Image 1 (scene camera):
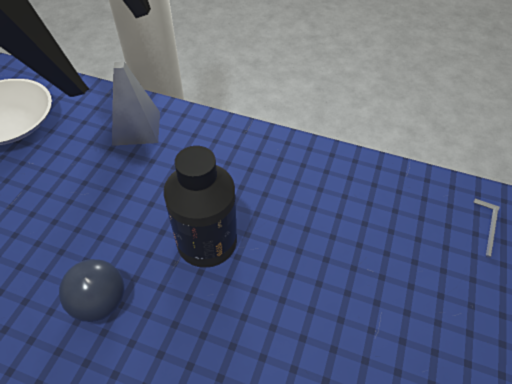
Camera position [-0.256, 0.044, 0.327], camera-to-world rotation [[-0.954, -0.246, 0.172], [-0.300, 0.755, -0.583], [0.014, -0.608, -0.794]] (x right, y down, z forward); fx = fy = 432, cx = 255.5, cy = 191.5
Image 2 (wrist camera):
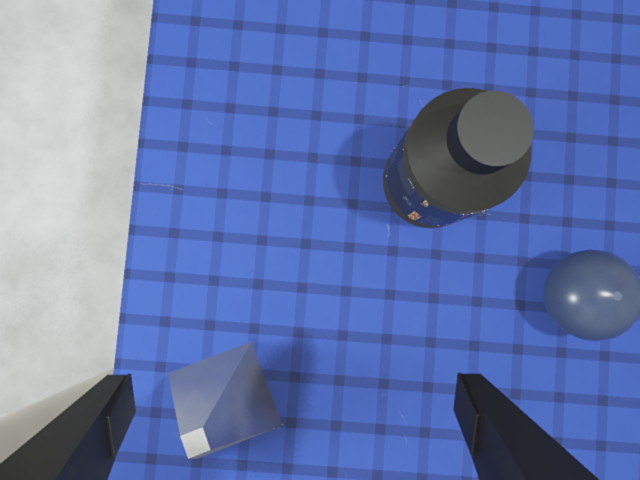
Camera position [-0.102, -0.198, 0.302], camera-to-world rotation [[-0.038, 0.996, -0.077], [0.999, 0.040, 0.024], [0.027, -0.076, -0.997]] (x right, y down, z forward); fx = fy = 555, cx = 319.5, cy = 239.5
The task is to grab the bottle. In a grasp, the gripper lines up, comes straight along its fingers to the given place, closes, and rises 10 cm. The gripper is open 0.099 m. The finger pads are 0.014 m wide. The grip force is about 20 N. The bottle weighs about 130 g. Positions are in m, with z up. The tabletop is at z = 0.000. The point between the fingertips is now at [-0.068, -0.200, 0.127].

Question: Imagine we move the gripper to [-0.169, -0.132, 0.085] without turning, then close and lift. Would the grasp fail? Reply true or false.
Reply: false

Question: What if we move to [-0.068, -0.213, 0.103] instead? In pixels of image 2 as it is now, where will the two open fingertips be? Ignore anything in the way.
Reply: [117, 377] and [400, 376]

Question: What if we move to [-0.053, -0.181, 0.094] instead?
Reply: [211, 419] and [481, 418]

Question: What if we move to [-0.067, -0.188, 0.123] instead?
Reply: [176, 393] and [489, 391]

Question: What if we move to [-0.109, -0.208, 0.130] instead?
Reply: [111, 255] and [433, 256]
